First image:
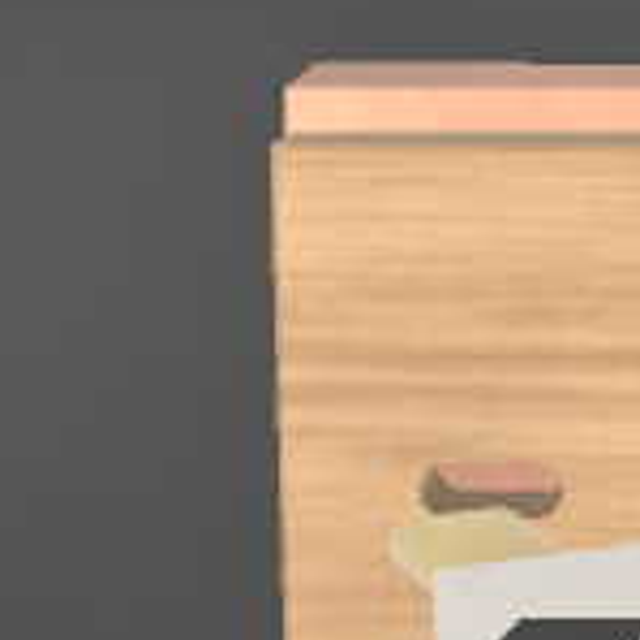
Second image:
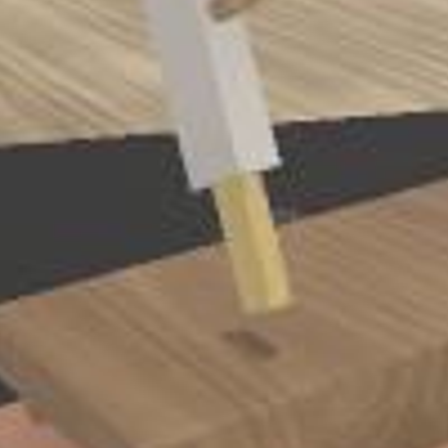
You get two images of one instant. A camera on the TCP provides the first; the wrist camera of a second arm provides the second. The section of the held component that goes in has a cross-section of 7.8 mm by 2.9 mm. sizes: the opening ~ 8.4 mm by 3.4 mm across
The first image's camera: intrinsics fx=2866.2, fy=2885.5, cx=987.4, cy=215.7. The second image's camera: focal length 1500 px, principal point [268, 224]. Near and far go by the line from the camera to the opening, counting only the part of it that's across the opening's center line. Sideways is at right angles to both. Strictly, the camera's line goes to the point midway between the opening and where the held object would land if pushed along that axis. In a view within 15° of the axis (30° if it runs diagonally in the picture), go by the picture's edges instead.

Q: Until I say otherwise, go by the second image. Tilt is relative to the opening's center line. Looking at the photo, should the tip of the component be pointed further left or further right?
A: It should be pointed further left.
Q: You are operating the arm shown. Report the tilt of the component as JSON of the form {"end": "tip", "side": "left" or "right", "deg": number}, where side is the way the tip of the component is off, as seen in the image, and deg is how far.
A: {"end": "tip", "side": "right", "deg": 12}
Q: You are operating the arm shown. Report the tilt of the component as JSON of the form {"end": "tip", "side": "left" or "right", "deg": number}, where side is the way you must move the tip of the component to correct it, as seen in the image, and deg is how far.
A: {"end": "tip", "side": "left", "deg": 12}
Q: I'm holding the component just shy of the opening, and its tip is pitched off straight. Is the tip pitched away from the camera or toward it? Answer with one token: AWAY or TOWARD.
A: TOWARD
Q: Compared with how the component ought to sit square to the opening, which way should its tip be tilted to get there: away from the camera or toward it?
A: Away from the camera
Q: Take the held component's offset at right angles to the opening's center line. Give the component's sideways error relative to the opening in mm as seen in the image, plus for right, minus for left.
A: +2.2 mm
